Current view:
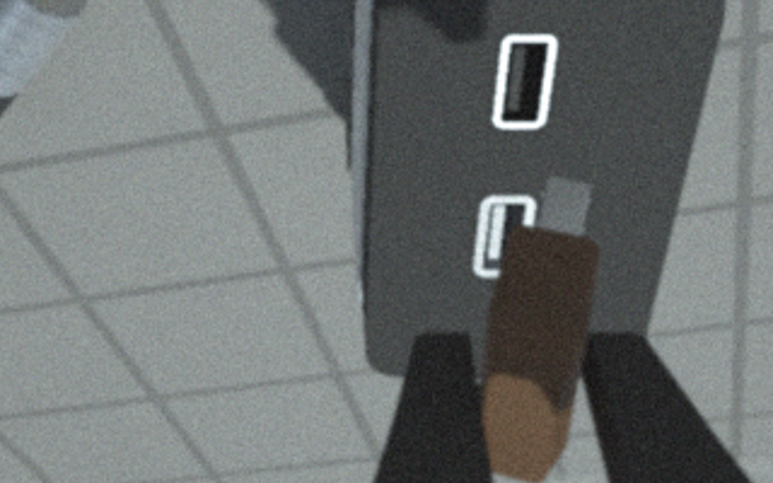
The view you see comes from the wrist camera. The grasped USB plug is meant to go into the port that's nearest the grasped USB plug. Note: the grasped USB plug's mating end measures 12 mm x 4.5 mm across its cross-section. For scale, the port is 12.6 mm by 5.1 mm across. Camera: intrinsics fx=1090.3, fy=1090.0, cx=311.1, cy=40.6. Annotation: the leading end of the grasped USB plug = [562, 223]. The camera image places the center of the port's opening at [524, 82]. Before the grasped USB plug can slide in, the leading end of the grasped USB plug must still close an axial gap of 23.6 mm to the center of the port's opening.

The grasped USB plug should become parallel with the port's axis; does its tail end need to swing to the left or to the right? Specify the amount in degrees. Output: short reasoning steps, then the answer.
Tip at [562, 223]
20 mm back along its center line: [533, 354]
If it were straight, that would be at [603, 371]
The difference has a component of 62.6 px to the left
At about 10.92 px/mm, that's 62.6 / 10.92 = 5.7 mm
Its tail end leans asin(5.7 / 20) = 17° that way, so its tip points to the right
Answer: 17° right

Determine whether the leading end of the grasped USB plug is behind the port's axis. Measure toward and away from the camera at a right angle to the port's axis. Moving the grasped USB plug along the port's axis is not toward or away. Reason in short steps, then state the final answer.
Tip at [562, 223], port at [524, 82]
Gap along the axis ≈ 23.6 mm
Pushed straight in, it lands at [526, 95]
Its miss has a component of 12.9 px away from the viewer
Scale that way ≈ 6.39 px/mm
Offset = 12.9 / 6.39 = 2.0 mm
Answer: Yes

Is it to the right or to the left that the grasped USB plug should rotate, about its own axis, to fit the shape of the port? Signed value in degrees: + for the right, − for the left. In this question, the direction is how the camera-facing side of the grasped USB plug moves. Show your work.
Across its tip, its midline runs from [541, 219] to [583, 228]
Matched to the port, that would run from [541, 219] to [583, 228]
So it's rolled about 0°
Answer: 0

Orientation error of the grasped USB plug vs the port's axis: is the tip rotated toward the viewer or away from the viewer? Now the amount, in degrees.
9° away

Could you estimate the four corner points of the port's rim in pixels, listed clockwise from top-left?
[509, 40], [550, 40], [538, 122], [499, 122]

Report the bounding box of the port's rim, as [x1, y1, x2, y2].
[499, 40, 550, 122]

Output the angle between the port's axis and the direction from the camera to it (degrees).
37

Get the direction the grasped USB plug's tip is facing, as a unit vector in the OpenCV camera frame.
[0.32, -0.47, 0.82]

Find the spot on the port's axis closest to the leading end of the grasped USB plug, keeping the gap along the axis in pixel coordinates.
[560, 209]
